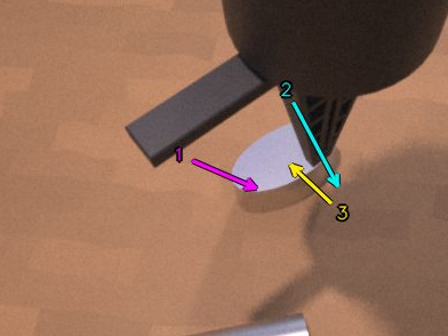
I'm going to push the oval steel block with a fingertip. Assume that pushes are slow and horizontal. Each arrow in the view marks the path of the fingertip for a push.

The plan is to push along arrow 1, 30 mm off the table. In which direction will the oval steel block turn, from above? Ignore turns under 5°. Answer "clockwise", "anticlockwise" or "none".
anticlockwise
